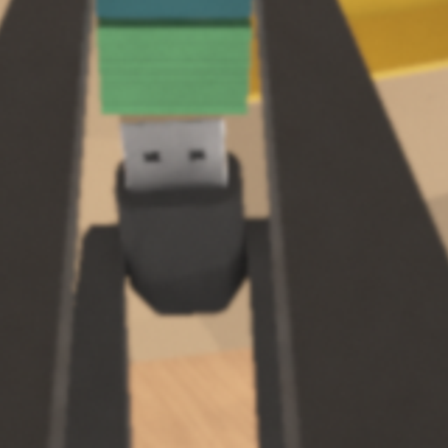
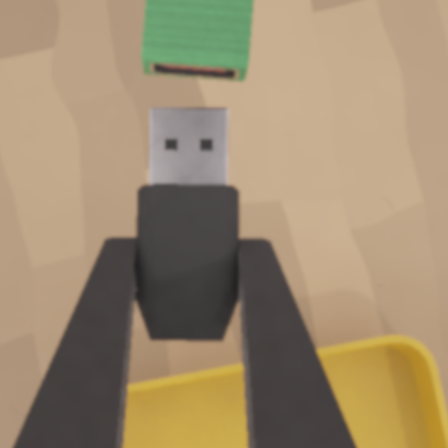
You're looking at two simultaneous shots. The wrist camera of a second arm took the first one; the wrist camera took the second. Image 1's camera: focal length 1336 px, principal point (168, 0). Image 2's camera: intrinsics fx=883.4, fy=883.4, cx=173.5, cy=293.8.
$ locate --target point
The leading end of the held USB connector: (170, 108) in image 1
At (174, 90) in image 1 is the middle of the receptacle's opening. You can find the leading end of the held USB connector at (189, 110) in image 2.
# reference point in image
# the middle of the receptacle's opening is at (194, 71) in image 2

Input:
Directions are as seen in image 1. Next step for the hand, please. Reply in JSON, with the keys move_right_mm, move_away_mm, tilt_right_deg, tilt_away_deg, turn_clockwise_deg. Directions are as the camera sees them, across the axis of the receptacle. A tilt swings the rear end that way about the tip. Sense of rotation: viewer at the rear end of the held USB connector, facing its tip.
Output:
{"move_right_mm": 0.4, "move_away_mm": -2.6, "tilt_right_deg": -4, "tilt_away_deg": -1, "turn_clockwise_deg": 0}
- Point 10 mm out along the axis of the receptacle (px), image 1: (174, 151)
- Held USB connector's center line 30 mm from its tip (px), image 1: (187, 268)
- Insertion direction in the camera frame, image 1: [0.00, -0.76, -0.65]
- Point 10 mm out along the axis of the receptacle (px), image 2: (189, 136)
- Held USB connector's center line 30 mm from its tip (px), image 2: (186, 305)
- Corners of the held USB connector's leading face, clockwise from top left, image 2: (149, 106), (228, 107), (227, 114), (150, 113)
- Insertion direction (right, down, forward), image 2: [0.08, -1.00, 0.03]
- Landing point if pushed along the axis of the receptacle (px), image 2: (191, 75)
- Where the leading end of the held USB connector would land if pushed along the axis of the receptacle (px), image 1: (170, 74)
